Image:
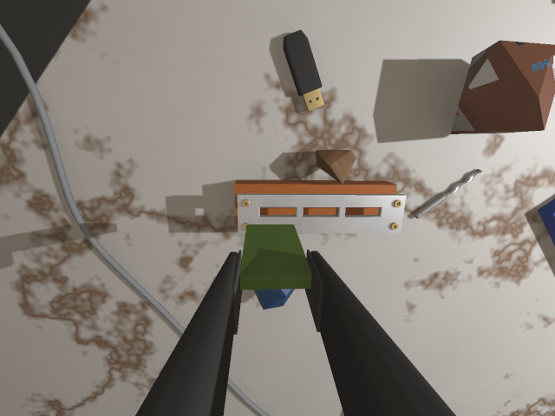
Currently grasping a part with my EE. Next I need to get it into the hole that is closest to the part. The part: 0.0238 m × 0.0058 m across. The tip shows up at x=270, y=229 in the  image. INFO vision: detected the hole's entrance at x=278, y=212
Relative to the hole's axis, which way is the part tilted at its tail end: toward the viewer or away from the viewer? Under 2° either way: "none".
none

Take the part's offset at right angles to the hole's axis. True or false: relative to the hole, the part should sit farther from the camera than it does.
True
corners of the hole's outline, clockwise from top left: x=259, y=207, x=296, y=207, x=296, y=216, x=259, y=216
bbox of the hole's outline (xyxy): [259, 207, 296, 216]
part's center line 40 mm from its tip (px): x=274, y=268
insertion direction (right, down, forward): [-0.06, -0.27, 0.96]
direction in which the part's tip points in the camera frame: [-0.06, -0.27, 0.96]
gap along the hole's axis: 40.7 mm
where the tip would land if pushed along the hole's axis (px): x=268, y=208
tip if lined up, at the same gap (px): x=283, y=234
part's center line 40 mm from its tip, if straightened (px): x=274, y=268
